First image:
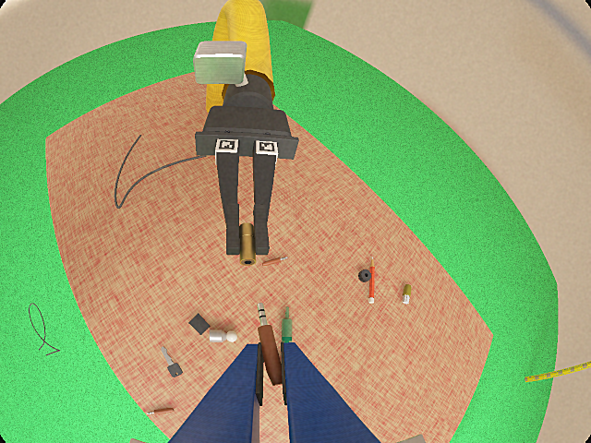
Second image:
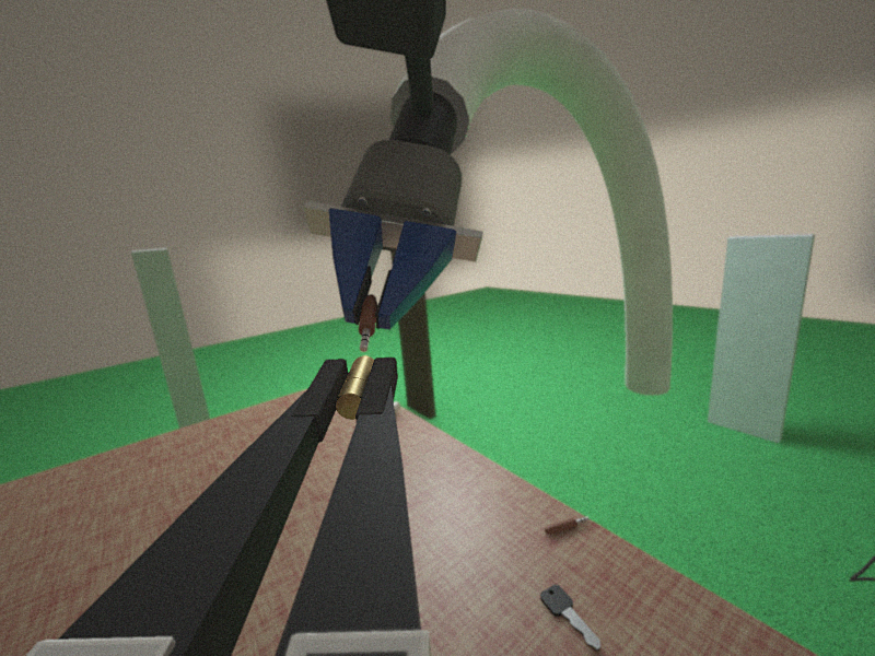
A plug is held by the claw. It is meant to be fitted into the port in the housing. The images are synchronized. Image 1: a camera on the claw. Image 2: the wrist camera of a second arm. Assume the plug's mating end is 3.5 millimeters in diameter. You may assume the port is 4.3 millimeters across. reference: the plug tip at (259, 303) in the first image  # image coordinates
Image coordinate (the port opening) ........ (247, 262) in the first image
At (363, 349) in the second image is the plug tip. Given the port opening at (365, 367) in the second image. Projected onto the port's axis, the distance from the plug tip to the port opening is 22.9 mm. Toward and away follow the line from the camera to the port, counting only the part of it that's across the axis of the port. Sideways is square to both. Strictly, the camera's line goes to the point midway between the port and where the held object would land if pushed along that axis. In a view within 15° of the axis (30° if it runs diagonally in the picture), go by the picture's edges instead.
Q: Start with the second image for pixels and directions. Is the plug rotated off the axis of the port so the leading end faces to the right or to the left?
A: Right
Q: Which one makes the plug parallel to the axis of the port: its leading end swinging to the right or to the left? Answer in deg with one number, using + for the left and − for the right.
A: 8
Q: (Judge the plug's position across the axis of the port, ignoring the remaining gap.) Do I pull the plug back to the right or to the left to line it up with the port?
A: right
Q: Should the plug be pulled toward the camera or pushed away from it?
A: pulled
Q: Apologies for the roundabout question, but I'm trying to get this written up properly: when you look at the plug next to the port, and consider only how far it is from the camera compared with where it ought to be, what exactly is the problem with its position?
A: It's too far from the camera
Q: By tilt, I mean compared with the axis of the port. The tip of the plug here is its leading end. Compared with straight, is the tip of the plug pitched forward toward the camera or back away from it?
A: The tip is pitched back away from the camera.
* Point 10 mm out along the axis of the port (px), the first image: (248, 279)
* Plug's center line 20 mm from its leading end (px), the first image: (267, 338)
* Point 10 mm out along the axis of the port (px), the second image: (370, 354)
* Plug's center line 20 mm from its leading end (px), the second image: (367, 323)
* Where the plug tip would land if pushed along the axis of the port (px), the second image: (351, 377)
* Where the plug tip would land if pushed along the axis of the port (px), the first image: (256, 265)
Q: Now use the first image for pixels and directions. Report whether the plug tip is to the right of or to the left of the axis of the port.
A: Right
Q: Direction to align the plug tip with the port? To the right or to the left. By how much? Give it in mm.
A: 4.9 mm left
